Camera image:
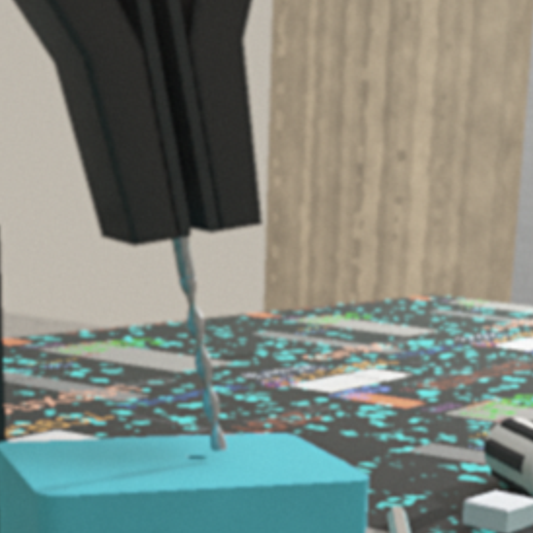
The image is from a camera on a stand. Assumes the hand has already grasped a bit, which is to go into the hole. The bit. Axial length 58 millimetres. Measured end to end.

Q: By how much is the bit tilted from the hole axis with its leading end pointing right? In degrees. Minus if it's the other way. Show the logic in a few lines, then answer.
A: Leading end at (219, 449)
30 mm back along its center line: (189, 288)
If it were straight, that would be at (222, 286)
The difference has a component of 33.0 px left
At about 5.7 px/mm, that's 33.0 / 5.7 = 5.8 mm
Its rear end leans asin(5.8 / 30) = 11° that way, so its leading end points right
=> 11
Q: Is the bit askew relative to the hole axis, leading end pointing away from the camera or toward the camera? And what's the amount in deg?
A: 3 degrees away
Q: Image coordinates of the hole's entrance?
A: (196, 457)
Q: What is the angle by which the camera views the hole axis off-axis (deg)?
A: 78
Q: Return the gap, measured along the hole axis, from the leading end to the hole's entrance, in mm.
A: 1.9
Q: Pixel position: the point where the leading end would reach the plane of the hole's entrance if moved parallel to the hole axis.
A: (219, 459)
